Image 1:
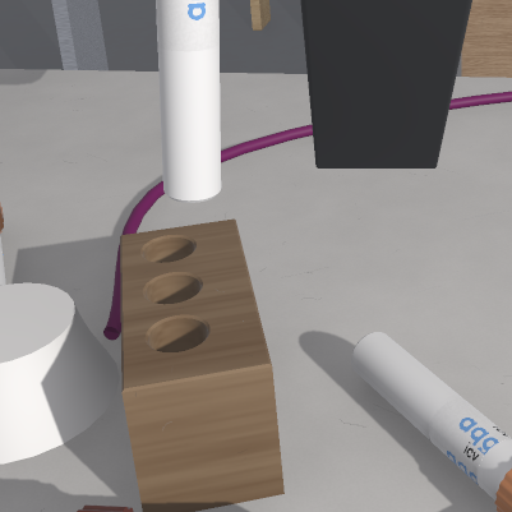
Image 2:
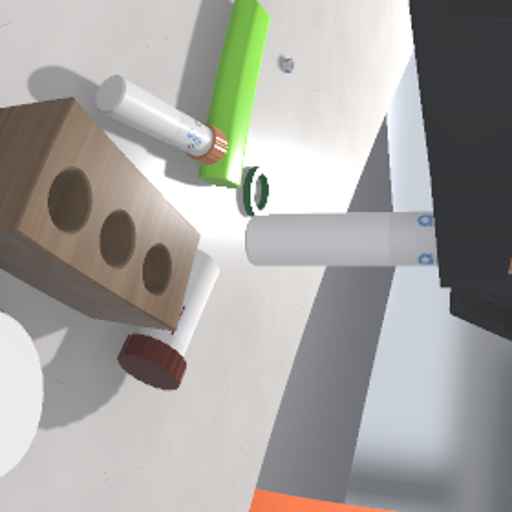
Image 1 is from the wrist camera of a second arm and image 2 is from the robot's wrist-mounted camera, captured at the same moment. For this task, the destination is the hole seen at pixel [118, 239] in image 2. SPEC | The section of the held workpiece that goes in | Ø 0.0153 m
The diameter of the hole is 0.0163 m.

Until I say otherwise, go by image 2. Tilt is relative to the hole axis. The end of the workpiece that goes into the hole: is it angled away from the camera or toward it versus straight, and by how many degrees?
Toward the camera, 3°
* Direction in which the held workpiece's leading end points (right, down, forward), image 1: [-0.04, 0.92, 0.40]
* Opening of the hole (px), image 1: (172, 287)
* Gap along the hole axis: 38 mm
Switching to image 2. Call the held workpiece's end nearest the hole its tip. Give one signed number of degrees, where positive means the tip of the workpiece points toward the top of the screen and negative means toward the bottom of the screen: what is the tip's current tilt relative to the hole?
-4
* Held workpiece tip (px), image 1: (192, 191)
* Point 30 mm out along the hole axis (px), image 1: (160, 197)
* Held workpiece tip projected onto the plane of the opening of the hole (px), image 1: (207, 310)
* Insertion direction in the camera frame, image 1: [0.05, 0.91, 0.40]
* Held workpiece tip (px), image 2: (253, 240)
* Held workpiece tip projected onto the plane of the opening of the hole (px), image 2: (152, 234)
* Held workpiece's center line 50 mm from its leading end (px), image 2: (421, 238)
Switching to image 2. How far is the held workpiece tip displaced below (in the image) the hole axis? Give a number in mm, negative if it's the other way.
-2
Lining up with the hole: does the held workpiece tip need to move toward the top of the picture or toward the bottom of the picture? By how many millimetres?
Down, 2 mm
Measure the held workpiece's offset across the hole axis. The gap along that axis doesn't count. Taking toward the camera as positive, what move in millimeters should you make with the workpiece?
18 mm
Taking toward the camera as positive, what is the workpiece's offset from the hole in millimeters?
-18 mm
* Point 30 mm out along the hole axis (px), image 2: (200, 245)
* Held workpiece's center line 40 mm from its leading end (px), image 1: (188, 48)
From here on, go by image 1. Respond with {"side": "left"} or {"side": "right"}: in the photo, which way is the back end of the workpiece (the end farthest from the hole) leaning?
{"side": "right"}
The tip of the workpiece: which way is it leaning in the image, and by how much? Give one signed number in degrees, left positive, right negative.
5°
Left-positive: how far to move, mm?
9 mm
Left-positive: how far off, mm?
-9 mm
